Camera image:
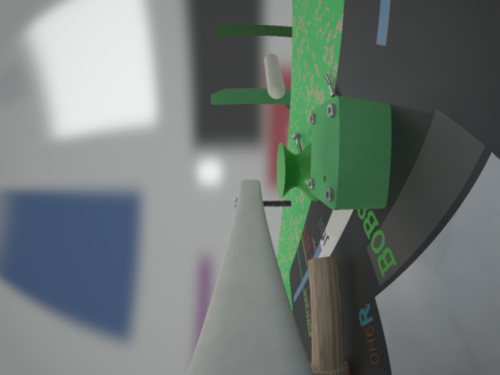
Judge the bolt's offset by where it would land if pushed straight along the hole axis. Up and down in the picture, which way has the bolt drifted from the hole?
Down
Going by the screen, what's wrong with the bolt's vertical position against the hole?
It's low
